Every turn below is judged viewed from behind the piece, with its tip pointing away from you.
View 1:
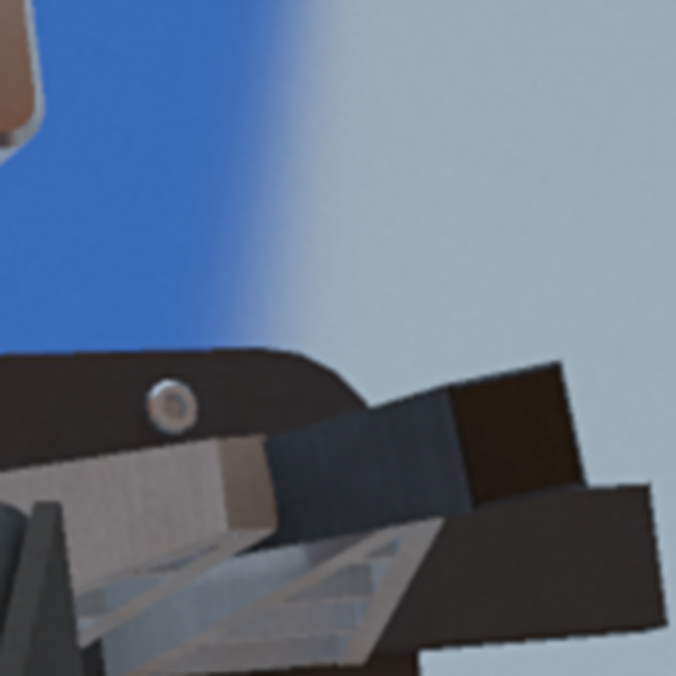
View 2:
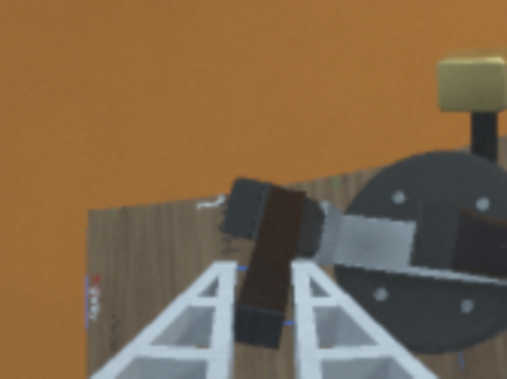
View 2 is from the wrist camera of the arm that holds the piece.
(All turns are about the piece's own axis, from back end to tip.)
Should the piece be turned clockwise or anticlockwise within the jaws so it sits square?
Anticlockwise
